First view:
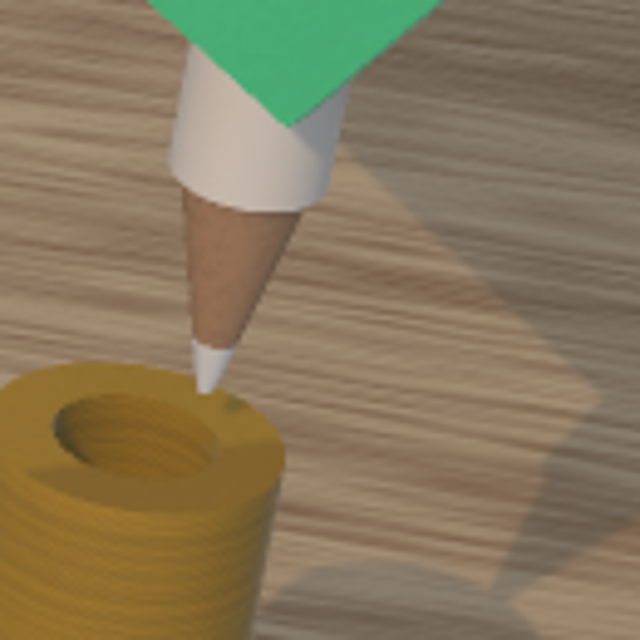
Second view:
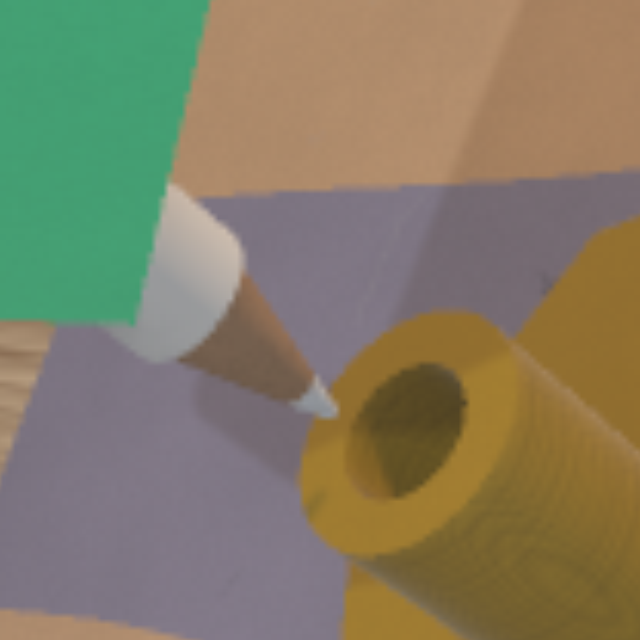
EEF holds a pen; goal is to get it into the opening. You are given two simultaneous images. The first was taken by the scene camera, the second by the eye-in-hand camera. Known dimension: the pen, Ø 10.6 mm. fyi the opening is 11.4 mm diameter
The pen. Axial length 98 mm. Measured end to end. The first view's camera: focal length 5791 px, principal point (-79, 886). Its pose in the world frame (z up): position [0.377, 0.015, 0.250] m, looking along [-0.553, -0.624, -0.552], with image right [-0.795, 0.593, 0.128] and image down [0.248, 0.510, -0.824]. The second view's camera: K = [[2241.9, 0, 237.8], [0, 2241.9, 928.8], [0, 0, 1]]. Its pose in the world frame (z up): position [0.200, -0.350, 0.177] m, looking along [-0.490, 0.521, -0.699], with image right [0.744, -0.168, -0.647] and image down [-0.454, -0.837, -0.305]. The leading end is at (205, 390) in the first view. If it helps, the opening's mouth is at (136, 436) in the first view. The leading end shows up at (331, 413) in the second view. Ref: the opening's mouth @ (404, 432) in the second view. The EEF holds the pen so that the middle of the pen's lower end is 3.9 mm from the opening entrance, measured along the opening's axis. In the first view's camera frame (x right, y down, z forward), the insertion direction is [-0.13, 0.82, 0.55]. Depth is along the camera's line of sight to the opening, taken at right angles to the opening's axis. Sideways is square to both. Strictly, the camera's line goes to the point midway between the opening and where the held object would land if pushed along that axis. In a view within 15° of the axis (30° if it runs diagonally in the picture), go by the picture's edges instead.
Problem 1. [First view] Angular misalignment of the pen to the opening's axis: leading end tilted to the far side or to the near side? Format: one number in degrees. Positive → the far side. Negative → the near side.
2

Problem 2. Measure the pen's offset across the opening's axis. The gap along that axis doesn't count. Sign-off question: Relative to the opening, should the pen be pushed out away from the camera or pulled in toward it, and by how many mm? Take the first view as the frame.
In toward the camera, 1 mm

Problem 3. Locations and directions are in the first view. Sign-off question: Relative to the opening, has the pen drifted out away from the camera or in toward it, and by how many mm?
Out away from the camera, 1 mm

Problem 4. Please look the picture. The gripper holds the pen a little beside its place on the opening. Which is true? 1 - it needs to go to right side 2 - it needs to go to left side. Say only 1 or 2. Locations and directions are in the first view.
2

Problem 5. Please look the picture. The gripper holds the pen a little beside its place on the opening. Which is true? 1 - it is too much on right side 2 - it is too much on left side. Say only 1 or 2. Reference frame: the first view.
1

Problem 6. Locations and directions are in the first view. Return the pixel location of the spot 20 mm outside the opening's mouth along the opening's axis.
(181, 170)

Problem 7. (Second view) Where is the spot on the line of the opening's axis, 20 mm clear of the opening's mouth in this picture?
(231, 298)

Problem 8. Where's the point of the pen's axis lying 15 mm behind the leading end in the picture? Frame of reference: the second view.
(201, 307)

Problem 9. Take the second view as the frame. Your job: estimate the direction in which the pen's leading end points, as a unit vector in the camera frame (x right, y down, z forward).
[0.64, 0.34, 0.68]

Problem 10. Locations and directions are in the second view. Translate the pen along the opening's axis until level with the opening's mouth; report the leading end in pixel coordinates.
(363, 436)

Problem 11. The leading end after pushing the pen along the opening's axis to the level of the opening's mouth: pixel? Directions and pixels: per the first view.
(196, 441)
